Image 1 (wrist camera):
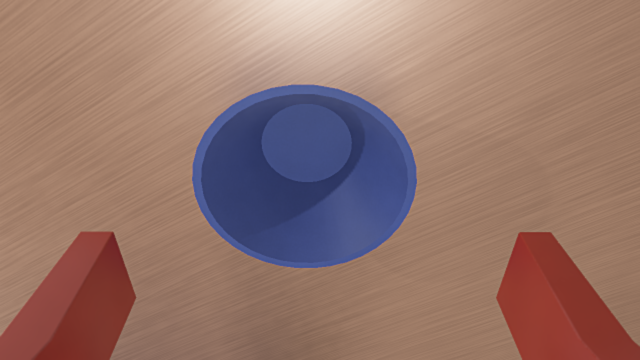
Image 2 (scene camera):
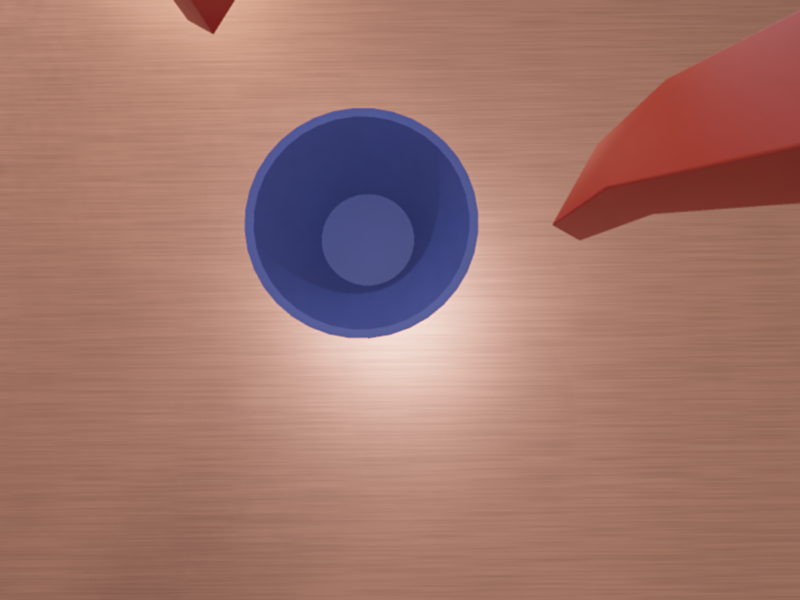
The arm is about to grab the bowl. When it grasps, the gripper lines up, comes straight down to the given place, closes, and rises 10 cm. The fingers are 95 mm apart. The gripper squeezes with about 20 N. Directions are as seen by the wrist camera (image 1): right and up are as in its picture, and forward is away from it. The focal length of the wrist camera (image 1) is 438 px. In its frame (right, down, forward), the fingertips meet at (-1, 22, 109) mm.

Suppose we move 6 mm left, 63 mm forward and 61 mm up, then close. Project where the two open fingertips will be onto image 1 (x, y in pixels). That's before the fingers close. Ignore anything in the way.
(182, 79) and (423, 80)

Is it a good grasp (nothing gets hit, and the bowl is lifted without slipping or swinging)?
No
